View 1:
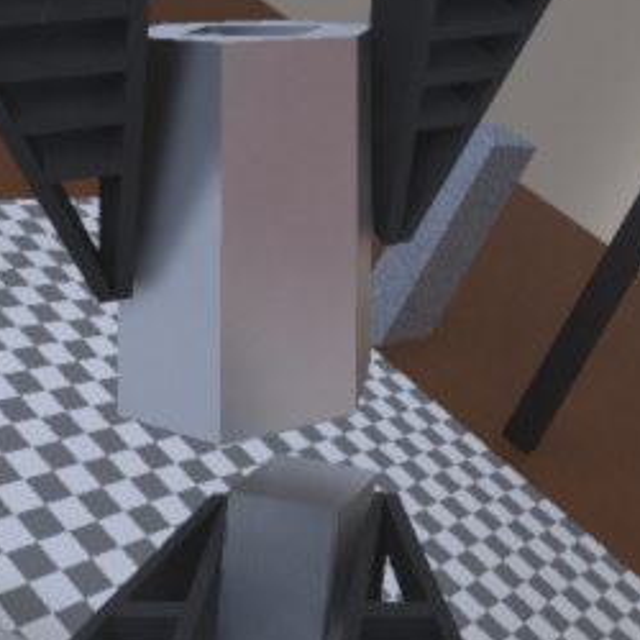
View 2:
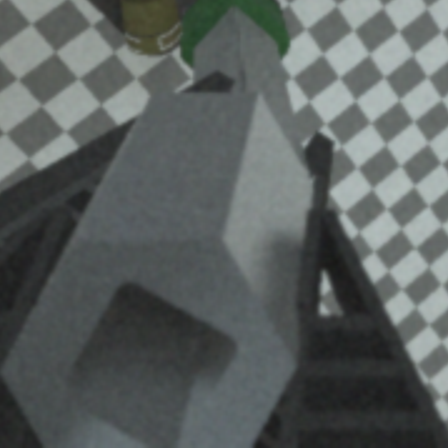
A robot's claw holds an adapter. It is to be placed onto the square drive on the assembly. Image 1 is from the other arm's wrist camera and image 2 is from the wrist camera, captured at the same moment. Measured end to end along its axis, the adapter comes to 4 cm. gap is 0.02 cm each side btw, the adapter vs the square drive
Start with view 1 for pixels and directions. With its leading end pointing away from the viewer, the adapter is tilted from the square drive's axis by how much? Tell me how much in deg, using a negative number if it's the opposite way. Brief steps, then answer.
If it were straight, the adapter would be seen about 74° from end-on
It's seen about 68° from end-on
Its tail end leans 74 - 68 = 6° toward the viewer, so its leading end points away from the viewer
Final answer: 6

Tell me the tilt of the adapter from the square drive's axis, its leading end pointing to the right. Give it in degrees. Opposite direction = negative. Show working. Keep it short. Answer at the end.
Leading end at (251, 389)
30 mm back along its center line: (253, 119)
If it were straight, that would be at (283, 117)
The difference has a component of 28.8 px to the left
At about 9.08 px/mm, that's 28.8 / 9.08 = 3.2 mm
Its tail end leans asin(3.2 / 30) = 6° that way, so its leading end points to the right
Final answer: 6

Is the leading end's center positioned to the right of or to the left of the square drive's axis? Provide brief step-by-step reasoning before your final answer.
Leading end at (251, 389), square drive at (305, 480)
Gap along the axis ≈ 9.1 mm
Pushed straight on, it lands at (241, 475)
Its miss has a component of 64.3 px to the left
Scale that way ≈ 9.25 px/mm
Offset = 64.3 / 9.25 = 7.0 mm
Final answer: left

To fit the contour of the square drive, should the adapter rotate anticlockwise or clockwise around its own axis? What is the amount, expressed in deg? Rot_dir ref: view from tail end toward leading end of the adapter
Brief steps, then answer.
Across its leading end, its midline runs from (139, 389) to (363, 388)
Matched to the square drive, that would run from (150, 379) to (357, 399)
So it's rolled about 13° anticlockwise
Final answer: 13° clockwise

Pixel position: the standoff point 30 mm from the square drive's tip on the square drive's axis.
(336, 203)

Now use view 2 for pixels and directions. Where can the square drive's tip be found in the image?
(249, 181)

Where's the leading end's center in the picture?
(206, 184)

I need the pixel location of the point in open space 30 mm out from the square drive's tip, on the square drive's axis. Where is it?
(260, 279)

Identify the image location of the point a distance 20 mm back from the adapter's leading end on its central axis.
(182, 262)

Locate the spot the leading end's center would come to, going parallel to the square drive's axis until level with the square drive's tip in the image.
(206, 160)

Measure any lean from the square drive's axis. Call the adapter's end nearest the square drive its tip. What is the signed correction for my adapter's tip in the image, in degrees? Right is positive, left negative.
-8°
